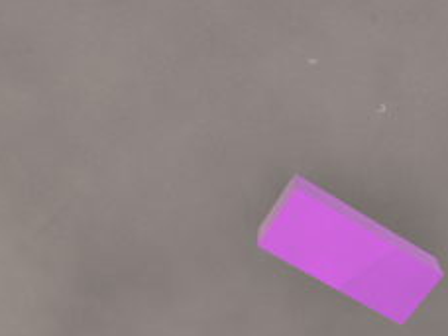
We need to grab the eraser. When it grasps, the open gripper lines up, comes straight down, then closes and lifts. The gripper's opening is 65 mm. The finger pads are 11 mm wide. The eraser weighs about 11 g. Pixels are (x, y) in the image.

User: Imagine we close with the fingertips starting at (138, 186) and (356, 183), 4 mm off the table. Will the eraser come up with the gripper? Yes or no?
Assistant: No
